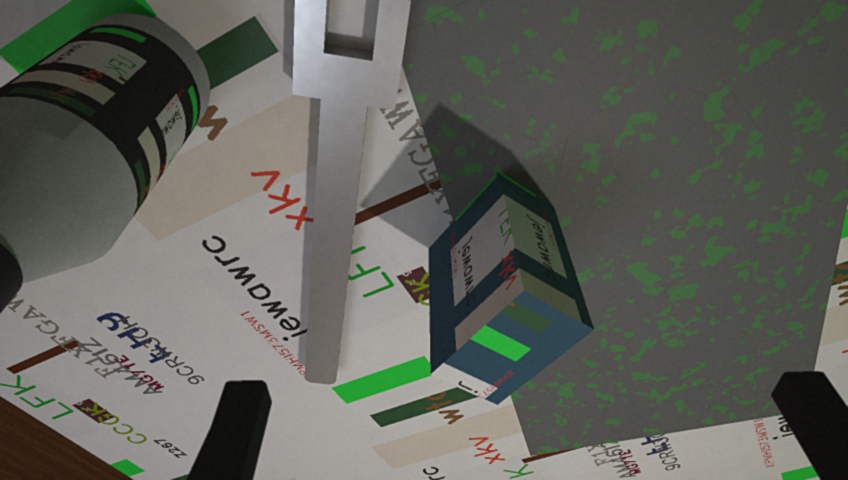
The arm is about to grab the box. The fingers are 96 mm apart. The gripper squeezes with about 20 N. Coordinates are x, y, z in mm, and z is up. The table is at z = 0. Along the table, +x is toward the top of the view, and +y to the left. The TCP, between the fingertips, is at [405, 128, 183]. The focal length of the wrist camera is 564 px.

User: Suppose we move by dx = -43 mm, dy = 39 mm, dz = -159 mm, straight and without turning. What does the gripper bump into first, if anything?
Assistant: Nothing
